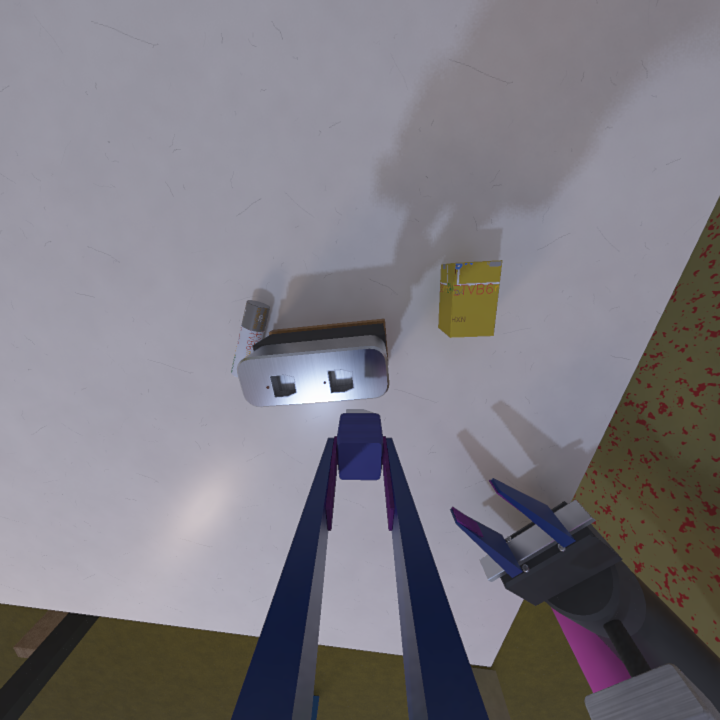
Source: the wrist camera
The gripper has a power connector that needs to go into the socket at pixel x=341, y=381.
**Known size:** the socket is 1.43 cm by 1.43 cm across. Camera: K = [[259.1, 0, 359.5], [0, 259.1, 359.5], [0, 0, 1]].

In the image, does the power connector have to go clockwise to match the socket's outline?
No.

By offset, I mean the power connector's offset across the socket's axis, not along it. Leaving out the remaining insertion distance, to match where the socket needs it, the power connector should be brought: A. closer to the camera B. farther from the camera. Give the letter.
A

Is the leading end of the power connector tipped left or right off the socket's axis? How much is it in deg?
2.2 degrees left

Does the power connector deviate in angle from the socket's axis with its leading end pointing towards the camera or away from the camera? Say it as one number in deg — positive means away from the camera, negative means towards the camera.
1.2

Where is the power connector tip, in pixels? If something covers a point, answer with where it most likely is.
(360,420)

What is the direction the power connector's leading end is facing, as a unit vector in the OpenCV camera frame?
[0.01, -0.31, 0.95]

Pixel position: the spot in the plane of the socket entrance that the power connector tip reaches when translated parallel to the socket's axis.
(362,394)

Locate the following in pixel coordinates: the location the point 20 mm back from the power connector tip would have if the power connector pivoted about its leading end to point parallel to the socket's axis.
(358,445)

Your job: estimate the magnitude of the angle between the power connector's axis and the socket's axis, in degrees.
2.5
